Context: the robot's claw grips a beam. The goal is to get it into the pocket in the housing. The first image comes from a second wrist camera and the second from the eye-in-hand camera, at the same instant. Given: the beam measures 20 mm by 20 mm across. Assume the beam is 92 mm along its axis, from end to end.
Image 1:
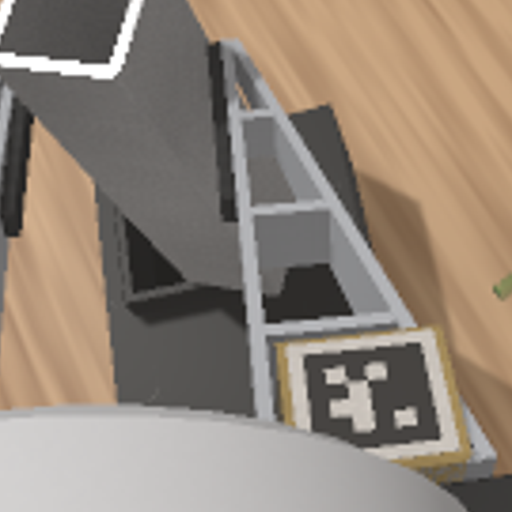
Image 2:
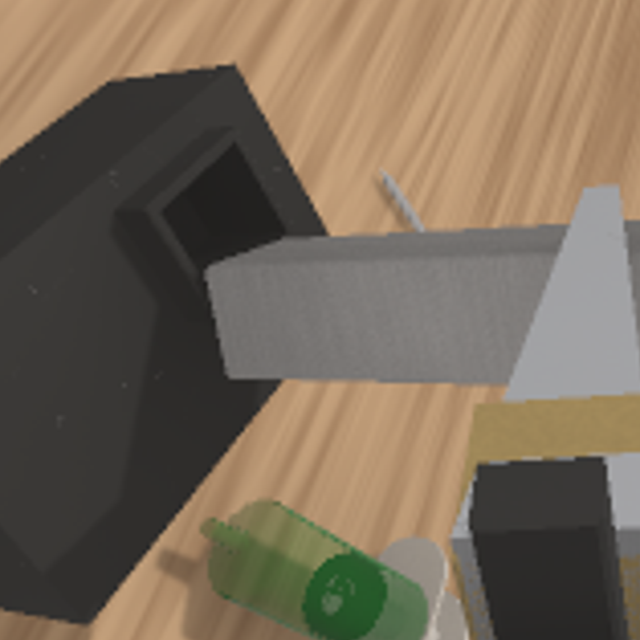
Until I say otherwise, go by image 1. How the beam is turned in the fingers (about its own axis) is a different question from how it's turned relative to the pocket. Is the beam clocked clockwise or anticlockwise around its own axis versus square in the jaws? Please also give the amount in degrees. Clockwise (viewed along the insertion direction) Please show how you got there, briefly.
Across its leading end, its midline runs from (230, 288) to (255, 195)
Square in the fingers, that would run from (247, 288) to (239, 196)
So it's rolled about 20° clockwise
Answer: 20 degrees clockwise
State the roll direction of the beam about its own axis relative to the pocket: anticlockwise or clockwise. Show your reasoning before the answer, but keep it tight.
Across its leading end, its midline runs from (230, 288) to (255, 195)
Matched to the pocket, that would run from (251, 288) to (235, 197)
So it's rolled about 24° clockwise
Answer: clockwise
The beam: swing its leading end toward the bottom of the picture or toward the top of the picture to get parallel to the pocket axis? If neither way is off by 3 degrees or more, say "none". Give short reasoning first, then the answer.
Leading end at (243, 241)
50 mm back along its center line: (167, 137)
If it were straight, that would be at (173, 133)
The difference has a component of 2.9 px toward the bottom of the picture
At about 5.54 px/mm, that's 2.9 / 5.54 = 0.5 mm
Its rear end leans asin(0.5 / 50) = 1° that way, so its leading end points toward the top of the picture
Answer: none
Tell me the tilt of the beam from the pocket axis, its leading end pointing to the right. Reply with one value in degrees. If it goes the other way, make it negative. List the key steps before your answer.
Leading end at (243, 241)
50 mm back along its center line: (167, 137)
If it were straight, that would be at (173, 133)
The difference has a component of 6.0 px to the left
At about 6.1 px/mm, that's 6.0 / 6.1 = 1.0 mm
Its rear end leans asin(1.0 / 50) = 1° that way, so its leading end points to the right
Answer: 1
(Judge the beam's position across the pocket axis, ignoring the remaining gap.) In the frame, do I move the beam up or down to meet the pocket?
up
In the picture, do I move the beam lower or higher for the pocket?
Move it higher in the picture.
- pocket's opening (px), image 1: (174, 237)
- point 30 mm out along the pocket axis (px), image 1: (129, 179)
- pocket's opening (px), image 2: (228, 222)
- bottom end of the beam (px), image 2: (259, 306)
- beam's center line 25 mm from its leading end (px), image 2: (369, 304)
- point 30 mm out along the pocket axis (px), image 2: (362, 216)
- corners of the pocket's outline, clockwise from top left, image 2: (159, 211), (235, 141), (287, 232), (220, 306)
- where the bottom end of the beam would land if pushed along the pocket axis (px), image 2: (246, 306)
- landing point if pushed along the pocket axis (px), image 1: (247, 247)
